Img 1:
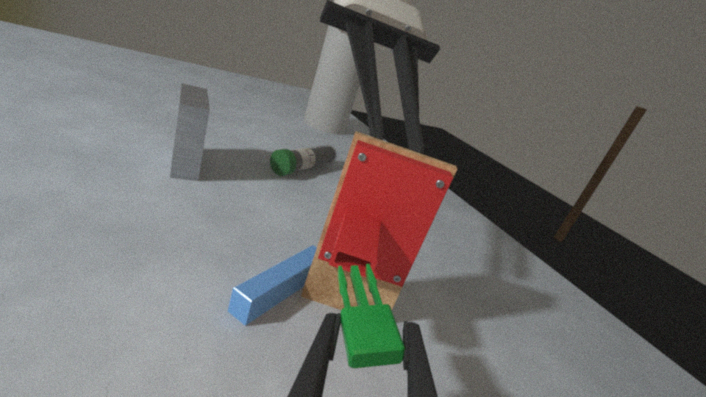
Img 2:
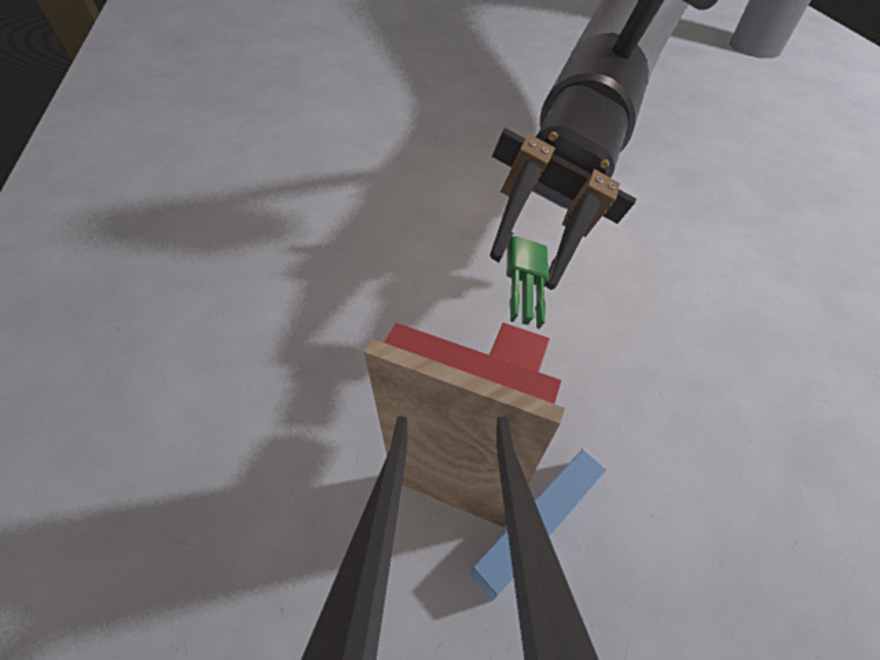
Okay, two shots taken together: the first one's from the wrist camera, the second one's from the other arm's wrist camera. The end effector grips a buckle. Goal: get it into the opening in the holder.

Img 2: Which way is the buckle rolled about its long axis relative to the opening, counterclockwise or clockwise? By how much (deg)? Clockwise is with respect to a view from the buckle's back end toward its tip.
counterclockwise, 15°

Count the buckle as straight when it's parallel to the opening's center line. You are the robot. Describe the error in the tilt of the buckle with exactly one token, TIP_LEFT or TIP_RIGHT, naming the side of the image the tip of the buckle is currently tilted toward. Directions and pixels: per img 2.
TIP_RIGHT

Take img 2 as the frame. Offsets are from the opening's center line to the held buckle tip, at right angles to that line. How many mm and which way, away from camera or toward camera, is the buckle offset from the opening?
1 mm toward the camera.

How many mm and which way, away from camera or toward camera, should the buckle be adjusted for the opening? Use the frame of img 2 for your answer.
1 mm away from the camera.

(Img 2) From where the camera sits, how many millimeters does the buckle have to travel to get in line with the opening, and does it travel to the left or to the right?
1 mm, to the right

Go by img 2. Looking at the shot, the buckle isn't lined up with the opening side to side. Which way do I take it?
Right

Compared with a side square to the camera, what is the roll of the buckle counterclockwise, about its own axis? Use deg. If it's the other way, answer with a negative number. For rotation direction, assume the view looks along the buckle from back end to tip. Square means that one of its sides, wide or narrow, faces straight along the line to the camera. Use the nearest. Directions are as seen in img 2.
25
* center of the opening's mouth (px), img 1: (352, 262)
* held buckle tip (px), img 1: (353, 270)
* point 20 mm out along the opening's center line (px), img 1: (347, 286)
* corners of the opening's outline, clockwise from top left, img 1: (338, 250), (372, 262), (367, 274), (333, 262)
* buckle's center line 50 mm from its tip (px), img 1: (377, 357)
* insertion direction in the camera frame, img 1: [0.11, -0.39, 0.92]
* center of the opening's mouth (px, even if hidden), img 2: (524, 337)
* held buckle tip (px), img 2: (527, 321)
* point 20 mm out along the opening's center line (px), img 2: (535, 306)
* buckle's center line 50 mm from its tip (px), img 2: (527, 246)
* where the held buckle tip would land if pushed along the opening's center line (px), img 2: (522, 335)
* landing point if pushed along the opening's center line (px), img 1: (355, 260)
